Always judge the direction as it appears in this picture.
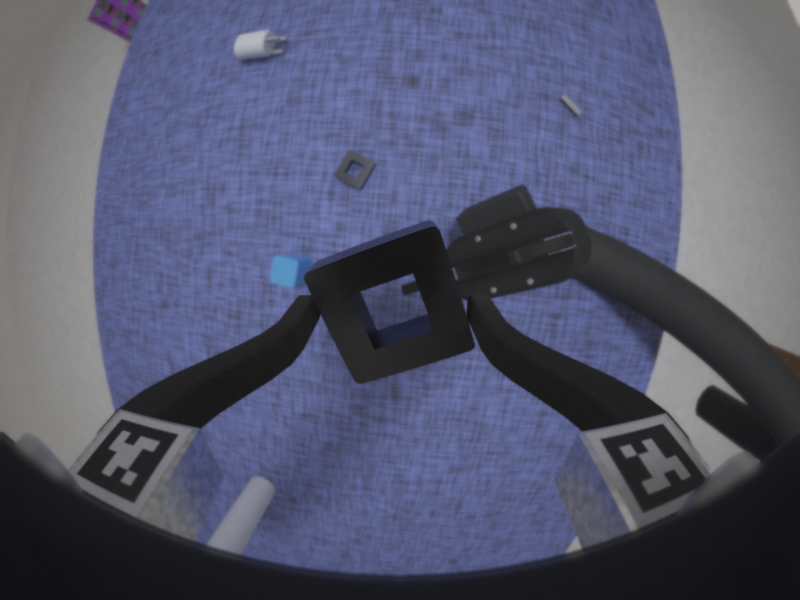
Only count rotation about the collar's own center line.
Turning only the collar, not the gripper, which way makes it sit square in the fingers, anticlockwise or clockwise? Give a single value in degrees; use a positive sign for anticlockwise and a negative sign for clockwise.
-20

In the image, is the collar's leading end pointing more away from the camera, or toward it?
away
